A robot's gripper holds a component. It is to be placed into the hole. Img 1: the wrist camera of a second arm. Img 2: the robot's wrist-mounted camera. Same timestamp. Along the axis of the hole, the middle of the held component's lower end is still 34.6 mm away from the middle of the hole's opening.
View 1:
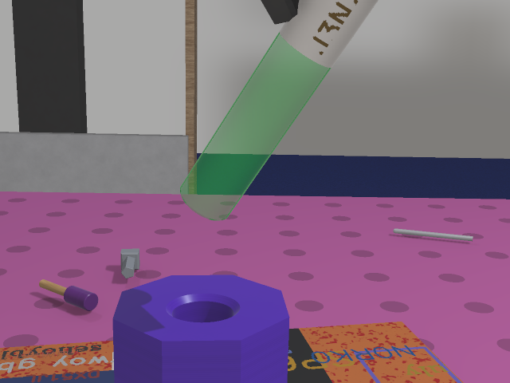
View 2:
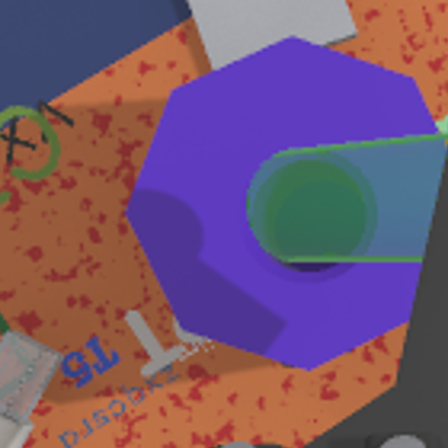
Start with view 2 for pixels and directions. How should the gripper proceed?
Swing the component's rear end 34 degrees to the left, pivoting on its tip. Then slide it straight in.
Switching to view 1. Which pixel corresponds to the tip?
[203, 203]
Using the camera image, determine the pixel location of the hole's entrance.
[203, 307]
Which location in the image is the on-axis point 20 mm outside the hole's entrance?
[203, 248]
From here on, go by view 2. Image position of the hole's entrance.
[308, 215]
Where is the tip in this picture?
[295, 205]
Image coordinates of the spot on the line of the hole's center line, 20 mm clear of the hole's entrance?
[301, 208]
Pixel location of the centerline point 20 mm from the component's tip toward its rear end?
[366, 201]
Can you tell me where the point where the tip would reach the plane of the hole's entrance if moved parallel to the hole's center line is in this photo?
[308, 217]
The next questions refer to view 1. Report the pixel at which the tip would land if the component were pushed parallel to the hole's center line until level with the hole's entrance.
[202, 307]
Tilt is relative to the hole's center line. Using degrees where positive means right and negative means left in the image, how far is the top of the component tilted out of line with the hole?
29°
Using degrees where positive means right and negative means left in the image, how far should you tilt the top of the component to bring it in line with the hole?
-29°
